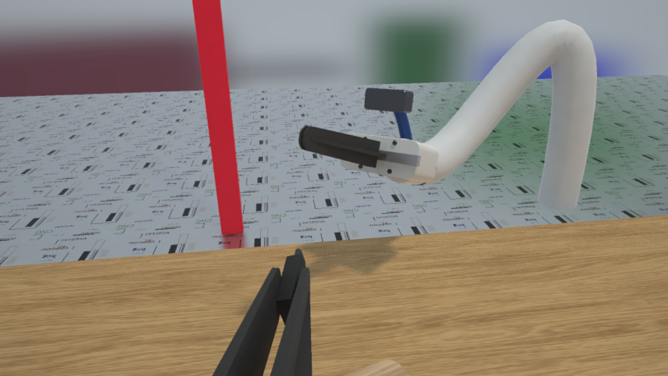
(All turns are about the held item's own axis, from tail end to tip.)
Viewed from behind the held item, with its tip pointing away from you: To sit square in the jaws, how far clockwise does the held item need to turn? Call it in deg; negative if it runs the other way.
15.1
